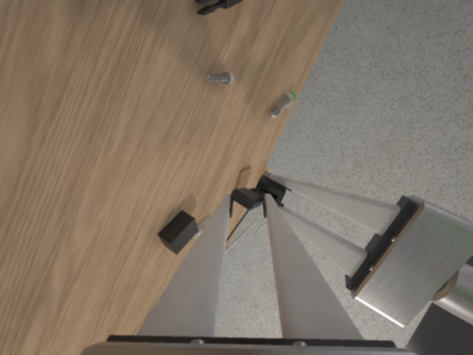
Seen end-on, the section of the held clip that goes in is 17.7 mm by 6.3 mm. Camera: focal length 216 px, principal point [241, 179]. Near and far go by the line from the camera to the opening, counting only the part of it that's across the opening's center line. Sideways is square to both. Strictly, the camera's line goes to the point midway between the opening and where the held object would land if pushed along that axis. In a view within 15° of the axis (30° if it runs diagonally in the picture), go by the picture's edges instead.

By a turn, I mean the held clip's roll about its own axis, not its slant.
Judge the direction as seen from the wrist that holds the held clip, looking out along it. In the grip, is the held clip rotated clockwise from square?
Yes
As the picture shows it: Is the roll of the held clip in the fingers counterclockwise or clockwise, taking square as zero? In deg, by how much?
Clockwise, 27.0 deg
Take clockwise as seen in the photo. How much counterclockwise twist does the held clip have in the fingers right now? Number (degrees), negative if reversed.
-27.0
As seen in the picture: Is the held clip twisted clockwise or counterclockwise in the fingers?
Clockwise
